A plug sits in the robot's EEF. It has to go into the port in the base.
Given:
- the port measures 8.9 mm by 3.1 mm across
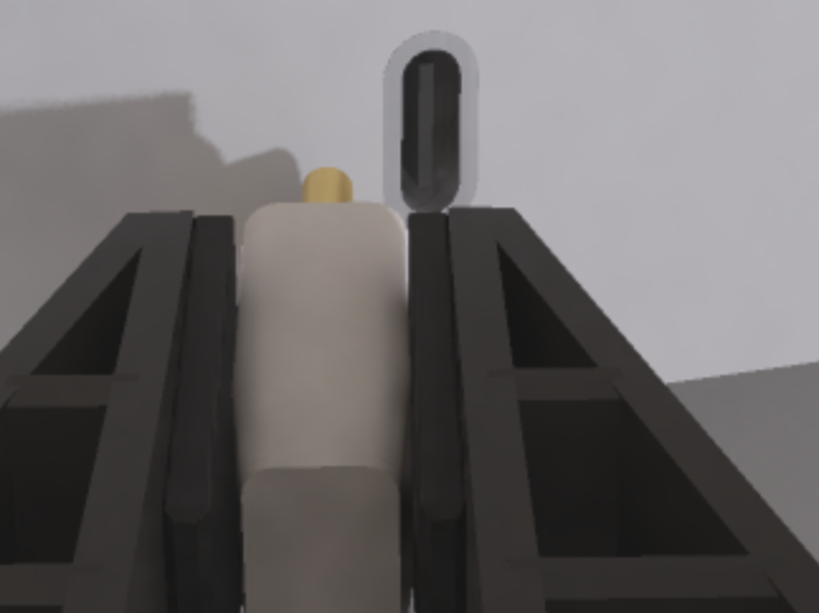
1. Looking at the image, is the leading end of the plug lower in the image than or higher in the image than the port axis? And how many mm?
lower, 3.9 mm
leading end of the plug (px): x=328, y=237
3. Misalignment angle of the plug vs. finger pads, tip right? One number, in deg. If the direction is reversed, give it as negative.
0
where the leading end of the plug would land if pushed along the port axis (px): x=315, y=216
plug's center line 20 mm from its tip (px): x=324, y=502
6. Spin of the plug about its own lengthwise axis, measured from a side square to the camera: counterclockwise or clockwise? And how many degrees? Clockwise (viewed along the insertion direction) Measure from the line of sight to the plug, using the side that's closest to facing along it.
counterclockwise, 2°
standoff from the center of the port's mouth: 2.5 mm
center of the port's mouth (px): x=430, y=131
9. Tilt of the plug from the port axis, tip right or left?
right
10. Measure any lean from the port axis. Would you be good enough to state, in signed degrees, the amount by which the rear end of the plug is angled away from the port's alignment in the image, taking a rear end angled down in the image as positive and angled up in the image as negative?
+7°
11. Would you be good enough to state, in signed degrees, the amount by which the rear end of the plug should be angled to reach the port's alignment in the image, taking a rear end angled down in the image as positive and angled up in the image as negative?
-7°
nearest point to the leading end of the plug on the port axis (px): x=445, y=151
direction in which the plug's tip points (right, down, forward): [0.01, -0.37, 0.93]
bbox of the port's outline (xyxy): [400, 48, 460, 213]
